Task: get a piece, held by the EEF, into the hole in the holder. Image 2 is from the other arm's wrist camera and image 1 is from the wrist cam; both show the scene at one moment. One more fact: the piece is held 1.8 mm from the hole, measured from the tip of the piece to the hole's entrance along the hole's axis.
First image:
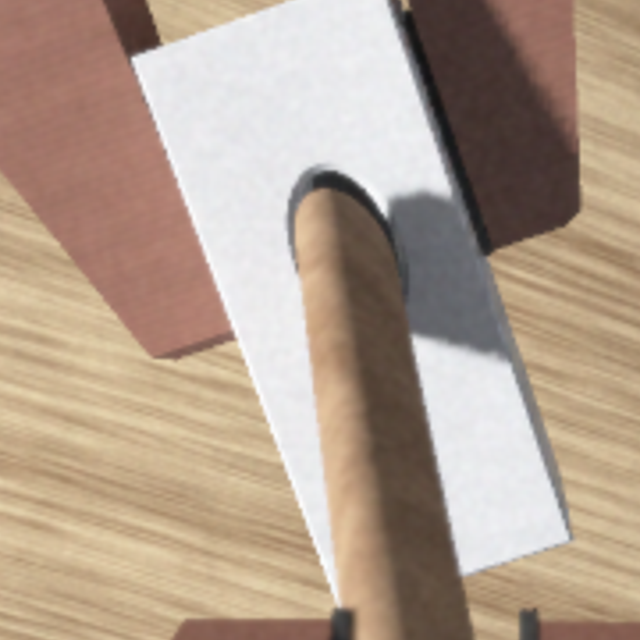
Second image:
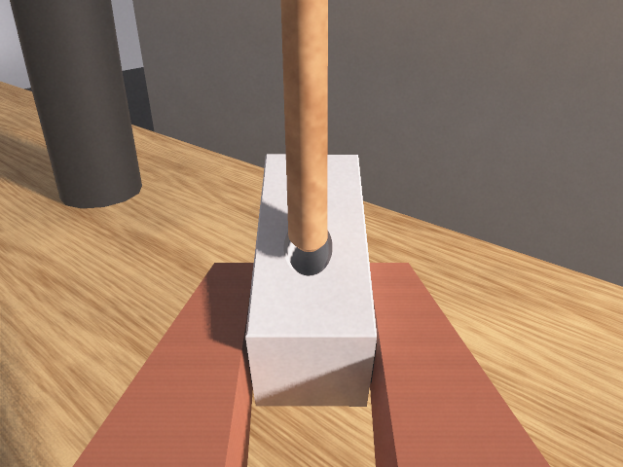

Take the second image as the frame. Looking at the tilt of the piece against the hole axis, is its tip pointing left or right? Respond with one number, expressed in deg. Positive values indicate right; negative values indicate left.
0

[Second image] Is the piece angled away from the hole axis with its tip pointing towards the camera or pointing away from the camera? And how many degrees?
Towards, 20 deg

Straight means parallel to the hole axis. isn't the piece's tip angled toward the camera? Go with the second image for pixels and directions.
yes

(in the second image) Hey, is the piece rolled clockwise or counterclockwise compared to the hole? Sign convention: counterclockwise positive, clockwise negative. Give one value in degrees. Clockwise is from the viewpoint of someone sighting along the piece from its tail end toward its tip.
4

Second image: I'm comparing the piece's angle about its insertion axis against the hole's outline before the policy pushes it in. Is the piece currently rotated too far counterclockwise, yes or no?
Yes.
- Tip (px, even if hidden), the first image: (346, 253)
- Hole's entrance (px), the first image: (348, 252)
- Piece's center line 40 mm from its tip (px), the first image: (407, 620)
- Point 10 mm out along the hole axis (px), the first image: (339, 276)
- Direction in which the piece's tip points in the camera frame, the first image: [-0.11, -0.56, 0.82]
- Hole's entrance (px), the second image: (308, 246)
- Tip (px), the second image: (307, 238)
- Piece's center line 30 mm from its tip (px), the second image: (304, 28)
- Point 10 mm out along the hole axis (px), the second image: (307, 196)
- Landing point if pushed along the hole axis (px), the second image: (308, 246)
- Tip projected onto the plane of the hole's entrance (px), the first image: (347, 249)
